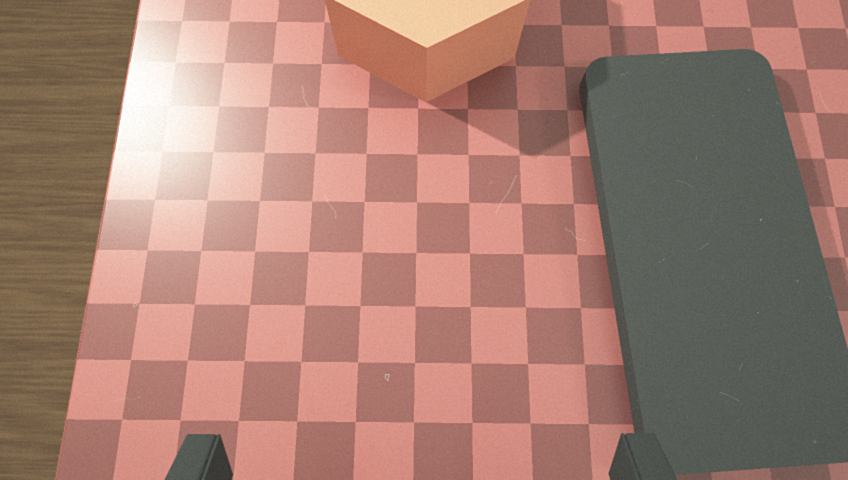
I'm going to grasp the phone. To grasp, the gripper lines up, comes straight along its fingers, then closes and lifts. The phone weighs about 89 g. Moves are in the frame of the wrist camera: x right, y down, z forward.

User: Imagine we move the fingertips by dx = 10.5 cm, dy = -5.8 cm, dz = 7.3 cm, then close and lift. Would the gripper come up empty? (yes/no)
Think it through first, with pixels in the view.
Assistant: Open fingertips: [586, 217] and [833, 217]
Their height above the table: 1.3 cm
Way in: clear.
The fingers overlap it by 0.4 cm from their tips.
Width at the pads: 7.5 cm
Once gripped, the pads press on it about 5° from head-on.
Weight: about 89 g
Center of mass: [708, 242]
The pads can hold that.
Answer: no

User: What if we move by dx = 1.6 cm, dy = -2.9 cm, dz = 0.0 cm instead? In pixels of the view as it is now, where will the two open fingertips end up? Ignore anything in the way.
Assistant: [298, 329] and [685, 328]

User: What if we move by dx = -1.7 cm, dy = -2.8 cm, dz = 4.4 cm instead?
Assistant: [223, 311] and [512, 311]

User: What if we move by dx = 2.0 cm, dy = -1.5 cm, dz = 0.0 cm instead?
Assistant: [313, 391] and [699, 390]
